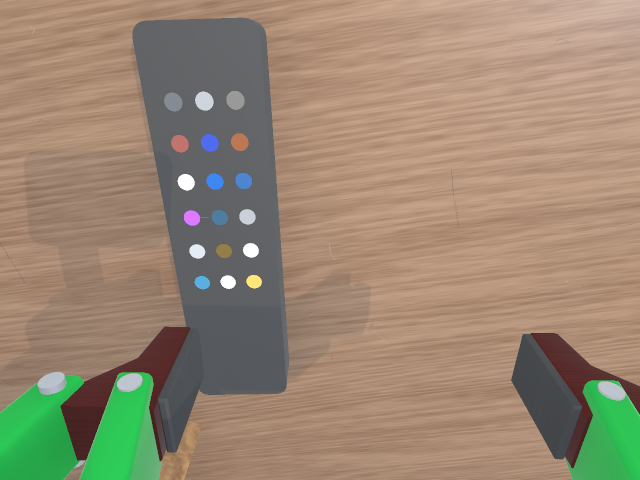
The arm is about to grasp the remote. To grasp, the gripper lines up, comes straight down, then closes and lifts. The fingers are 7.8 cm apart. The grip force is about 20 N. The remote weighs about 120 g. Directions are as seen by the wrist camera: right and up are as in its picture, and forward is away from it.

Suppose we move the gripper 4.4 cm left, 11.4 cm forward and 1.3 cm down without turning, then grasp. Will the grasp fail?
No
